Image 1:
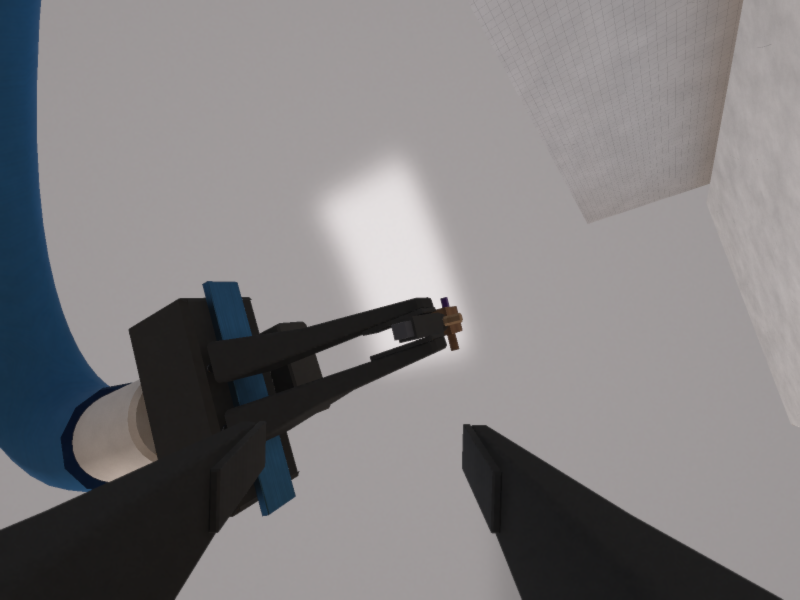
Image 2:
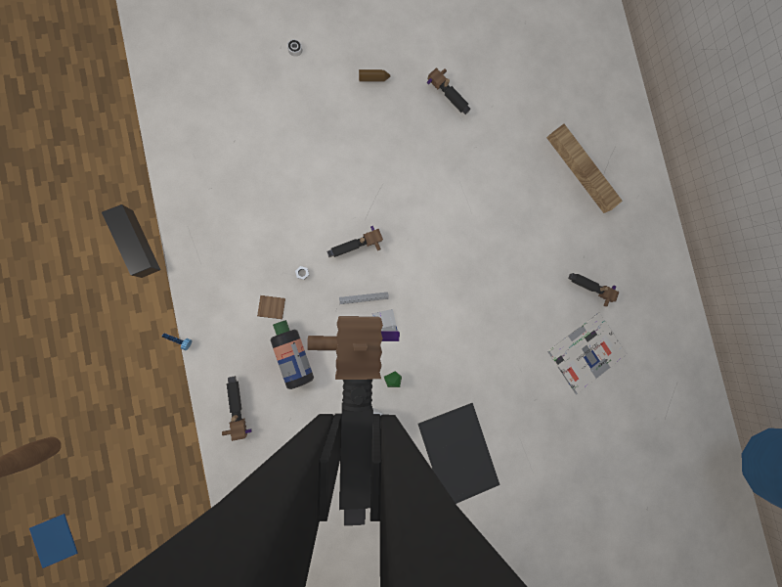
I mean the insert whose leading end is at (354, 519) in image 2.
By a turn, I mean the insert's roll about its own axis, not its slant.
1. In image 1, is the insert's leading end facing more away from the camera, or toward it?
toward
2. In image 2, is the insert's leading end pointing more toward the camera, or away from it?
away
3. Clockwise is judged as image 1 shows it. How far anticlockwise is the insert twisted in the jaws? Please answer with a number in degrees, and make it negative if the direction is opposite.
-6
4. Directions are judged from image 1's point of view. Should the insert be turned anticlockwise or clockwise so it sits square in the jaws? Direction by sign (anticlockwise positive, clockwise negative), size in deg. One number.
6
